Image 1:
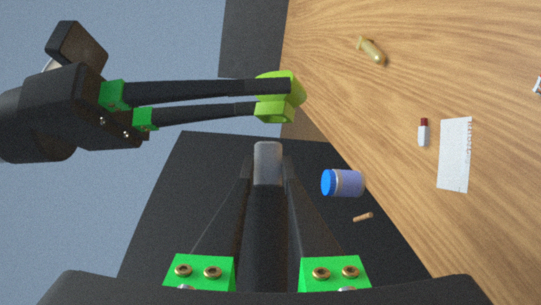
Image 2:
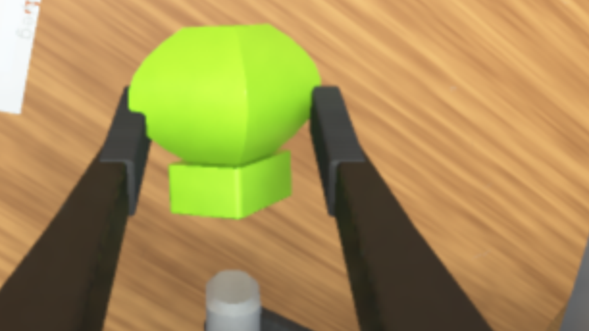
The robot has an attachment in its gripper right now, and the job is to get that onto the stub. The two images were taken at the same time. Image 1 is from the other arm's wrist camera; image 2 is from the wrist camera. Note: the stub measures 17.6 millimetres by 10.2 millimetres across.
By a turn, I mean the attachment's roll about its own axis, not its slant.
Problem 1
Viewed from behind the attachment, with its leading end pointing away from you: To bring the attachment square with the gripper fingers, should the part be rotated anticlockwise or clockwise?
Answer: Anticlockwise

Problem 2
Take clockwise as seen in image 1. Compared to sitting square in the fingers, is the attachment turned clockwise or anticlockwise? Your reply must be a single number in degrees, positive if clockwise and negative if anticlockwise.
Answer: -28

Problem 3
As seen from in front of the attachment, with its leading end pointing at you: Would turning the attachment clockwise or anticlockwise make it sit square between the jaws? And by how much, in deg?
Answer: 28 deg clockwise
